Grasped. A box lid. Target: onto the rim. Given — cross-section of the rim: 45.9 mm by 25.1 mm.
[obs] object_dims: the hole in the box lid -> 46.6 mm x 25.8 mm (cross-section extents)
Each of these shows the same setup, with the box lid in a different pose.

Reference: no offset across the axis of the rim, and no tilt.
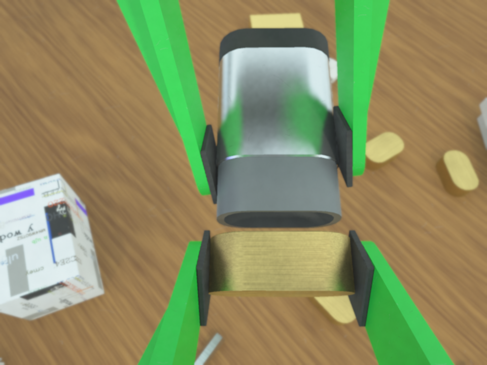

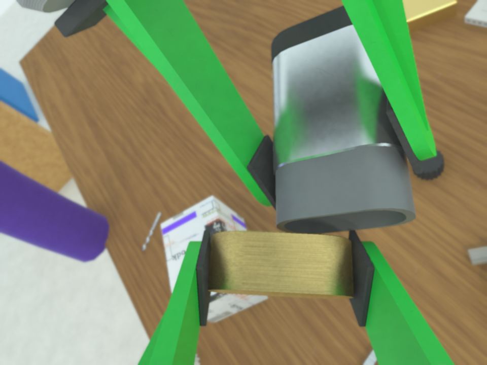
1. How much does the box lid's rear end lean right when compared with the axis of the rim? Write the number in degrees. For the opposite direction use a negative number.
-2
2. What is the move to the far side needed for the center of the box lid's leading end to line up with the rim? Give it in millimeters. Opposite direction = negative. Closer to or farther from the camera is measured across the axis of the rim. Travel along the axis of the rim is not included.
-7.7
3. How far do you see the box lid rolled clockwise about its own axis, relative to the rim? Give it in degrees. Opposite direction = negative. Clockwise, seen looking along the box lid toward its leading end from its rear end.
30
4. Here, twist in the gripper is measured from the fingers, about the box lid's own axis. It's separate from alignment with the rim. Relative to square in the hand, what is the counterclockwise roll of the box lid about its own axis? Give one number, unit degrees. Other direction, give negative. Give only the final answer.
0
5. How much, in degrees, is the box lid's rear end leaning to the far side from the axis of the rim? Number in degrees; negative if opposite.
1
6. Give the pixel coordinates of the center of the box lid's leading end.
(280, 240)

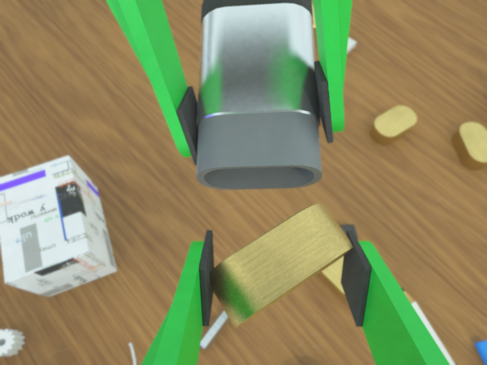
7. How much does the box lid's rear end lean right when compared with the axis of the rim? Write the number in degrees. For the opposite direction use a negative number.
32
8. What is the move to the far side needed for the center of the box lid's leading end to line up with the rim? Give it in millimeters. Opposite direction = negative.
-6.1
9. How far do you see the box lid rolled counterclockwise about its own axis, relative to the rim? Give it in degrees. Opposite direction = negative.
-4
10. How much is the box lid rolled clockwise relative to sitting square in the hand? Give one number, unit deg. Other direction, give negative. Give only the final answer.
-1
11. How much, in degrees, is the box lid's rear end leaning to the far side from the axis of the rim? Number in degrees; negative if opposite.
-2
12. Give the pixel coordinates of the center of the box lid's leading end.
(265, 242)

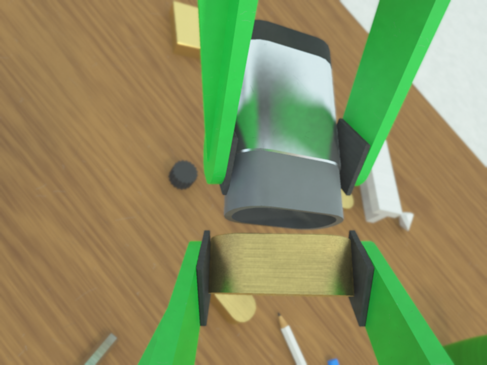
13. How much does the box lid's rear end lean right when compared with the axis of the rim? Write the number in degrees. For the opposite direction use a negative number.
-1
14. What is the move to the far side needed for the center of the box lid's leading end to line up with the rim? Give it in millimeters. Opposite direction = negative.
0.8
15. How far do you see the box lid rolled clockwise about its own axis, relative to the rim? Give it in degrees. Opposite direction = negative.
-23
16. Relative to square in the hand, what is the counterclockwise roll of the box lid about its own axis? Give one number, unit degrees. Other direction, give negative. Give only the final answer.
0
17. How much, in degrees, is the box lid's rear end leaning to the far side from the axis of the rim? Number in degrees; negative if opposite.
3
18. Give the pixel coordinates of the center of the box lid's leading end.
(279, 240)

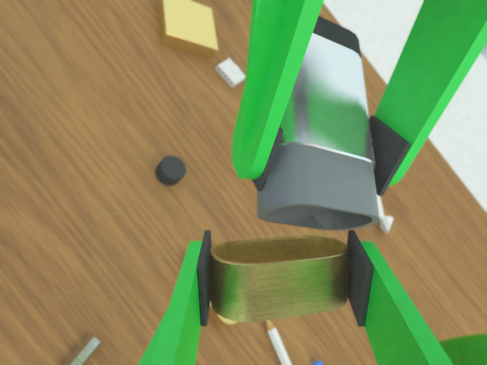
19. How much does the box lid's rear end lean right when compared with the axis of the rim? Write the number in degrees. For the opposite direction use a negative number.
-3
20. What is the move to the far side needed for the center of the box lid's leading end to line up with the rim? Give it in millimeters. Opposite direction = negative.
-3.5
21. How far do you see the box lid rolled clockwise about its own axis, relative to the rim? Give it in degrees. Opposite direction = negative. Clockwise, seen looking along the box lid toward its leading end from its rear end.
-14
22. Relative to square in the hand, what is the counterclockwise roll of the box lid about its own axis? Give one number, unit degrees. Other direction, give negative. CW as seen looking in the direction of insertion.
-15
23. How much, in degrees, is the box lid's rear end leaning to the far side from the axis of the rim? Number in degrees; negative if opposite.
28
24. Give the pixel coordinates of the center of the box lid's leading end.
(279, 247)

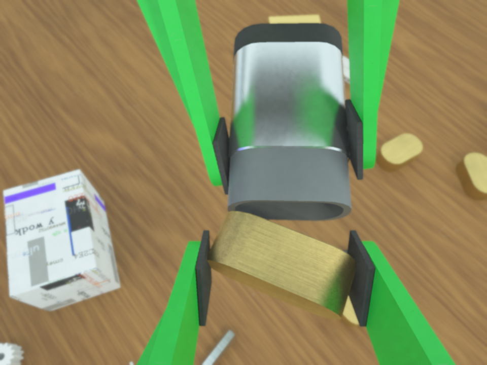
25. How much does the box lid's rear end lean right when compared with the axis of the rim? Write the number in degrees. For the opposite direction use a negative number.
-20
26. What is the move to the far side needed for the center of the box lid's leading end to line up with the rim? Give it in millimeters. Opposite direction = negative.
0.2
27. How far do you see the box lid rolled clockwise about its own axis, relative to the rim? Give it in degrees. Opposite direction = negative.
2
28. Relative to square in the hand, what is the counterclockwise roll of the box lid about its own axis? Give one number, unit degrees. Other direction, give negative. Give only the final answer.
0
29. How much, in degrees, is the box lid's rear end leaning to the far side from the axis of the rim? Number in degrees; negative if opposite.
-4
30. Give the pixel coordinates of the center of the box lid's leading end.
(289, 240)

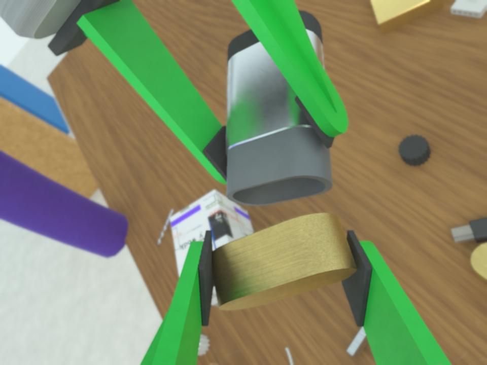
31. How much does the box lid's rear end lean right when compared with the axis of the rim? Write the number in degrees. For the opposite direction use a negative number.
13
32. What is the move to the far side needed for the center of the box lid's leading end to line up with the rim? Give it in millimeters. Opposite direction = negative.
11.5
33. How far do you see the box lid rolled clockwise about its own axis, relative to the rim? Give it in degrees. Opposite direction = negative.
9
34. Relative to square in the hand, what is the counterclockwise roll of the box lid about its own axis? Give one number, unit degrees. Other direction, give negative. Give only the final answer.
27
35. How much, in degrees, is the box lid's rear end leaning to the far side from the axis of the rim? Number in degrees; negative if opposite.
-5
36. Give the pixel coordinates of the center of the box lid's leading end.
(273, 239)

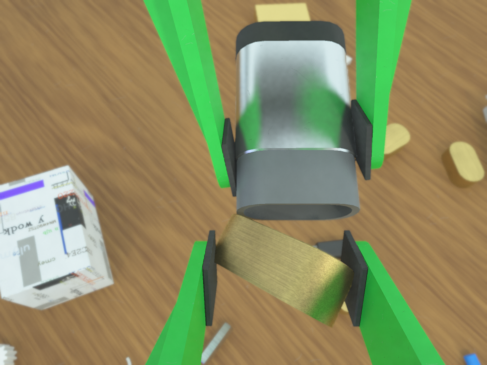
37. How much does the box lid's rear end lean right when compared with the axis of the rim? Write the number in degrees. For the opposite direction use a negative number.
-29
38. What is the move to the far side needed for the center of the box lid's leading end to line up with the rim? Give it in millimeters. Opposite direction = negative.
2.4
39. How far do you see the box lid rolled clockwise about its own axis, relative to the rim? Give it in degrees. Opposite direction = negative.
-28
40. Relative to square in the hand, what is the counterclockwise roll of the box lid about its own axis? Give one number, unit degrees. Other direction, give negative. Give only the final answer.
30
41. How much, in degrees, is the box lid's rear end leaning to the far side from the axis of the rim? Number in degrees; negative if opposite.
2
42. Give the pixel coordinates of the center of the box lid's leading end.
(290, 243)
